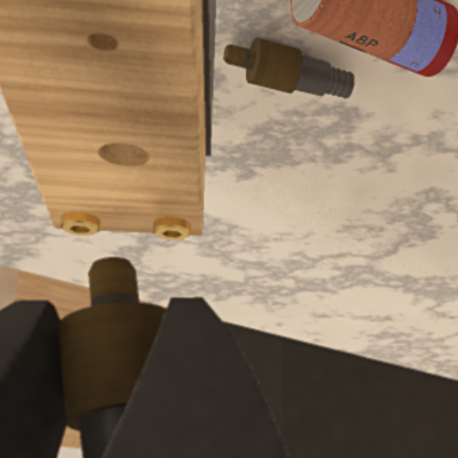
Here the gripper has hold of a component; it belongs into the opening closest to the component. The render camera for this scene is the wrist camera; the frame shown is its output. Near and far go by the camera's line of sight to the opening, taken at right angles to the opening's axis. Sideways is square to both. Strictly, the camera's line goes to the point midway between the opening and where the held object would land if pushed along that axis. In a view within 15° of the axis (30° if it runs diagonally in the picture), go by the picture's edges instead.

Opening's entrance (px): [124, 154]
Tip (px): [111, 264]
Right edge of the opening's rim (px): [149, 157]
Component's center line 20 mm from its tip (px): [123, 384]
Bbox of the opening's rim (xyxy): [98, 143, 149, 166]
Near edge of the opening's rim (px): [125, 143]
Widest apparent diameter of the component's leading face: 38 px
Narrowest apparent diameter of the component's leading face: 14 px
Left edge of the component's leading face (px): [92, 264]
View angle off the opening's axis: 62.7 degrees
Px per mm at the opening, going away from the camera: 2.8
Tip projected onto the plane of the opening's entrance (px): [119, 149]

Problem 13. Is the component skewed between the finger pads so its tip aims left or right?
Left

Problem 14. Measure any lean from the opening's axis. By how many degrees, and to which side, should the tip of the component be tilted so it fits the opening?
8.2° to the right

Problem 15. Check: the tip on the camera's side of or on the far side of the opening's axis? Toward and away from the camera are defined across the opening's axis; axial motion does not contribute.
Camera's side

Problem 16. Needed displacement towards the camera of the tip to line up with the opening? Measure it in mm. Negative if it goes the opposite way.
-1.6
